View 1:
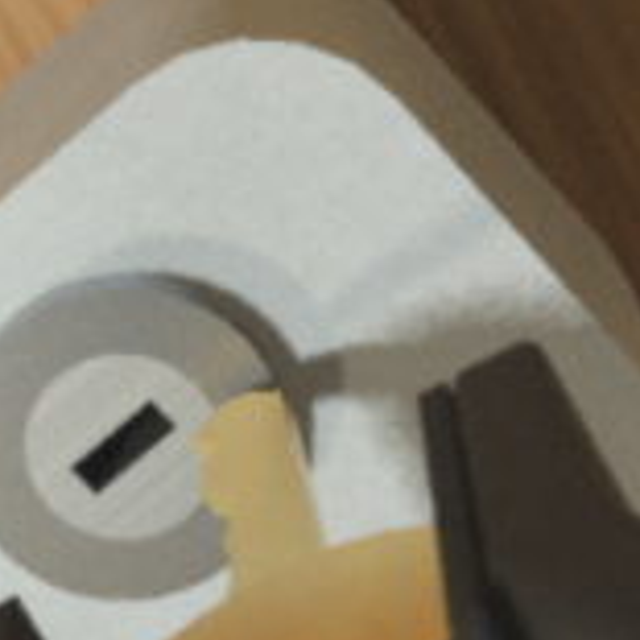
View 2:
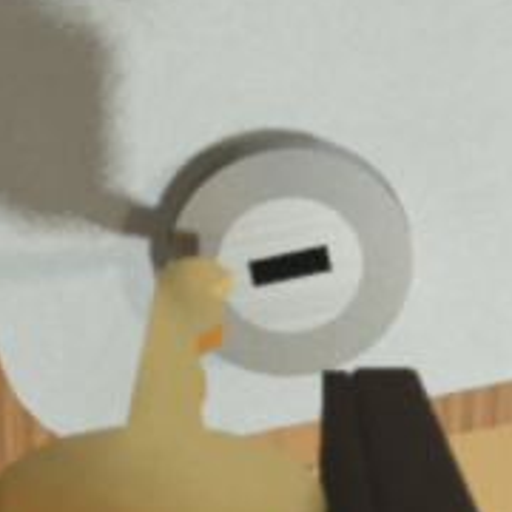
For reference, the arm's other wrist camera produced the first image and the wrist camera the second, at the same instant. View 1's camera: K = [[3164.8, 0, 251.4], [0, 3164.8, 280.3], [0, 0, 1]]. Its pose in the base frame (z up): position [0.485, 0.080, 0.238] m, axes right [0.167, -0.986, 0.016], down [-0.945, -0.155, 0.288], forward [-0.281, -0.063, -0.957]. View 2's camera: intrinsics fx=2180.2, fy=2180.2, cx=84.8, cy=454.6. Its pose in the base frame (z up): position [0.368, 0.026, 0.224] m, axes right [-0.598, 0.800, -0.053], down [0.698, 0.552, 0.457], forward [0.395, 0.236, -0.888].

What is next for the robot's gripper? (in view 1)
Swing the grasped object's tail end 2.8 deg to the left, pivoting on its tip. Twist it 13.5 deg anticlockwise, as seen from its tail end. Shift the grasped object 0.70 cm to the left and 0.32 cm further from the camera. Then slide it straight in.

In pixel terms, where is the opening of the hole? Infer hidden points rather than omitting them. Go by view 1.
(123, 447)

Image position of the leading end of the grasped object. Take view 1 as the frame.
(239, 412)

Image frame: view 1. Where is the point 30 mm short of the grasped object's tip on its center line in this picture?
(274, 586)

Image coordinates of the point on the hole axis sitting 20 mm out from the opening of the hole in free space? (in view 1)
(115, 569)

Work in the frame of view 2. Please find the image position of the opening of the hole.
(289, 265)

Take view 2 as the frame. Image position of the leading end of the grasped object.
(197, 267)

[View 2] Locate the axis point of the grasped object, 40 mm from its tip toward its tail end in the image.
(158, 497)

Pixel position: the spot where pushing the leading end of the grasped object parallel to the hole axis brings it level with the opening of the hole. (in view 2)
(197, 257)

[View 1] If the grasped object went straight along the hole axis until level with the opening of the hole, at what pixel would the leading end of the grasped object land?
(238, 400)

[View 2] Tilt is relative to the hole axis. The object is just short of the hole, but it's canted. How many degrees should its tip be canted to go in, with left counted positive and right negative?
+3.3°

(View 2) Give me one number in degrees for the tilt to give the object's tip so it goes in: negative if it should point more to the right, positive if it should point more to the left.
+3.3°
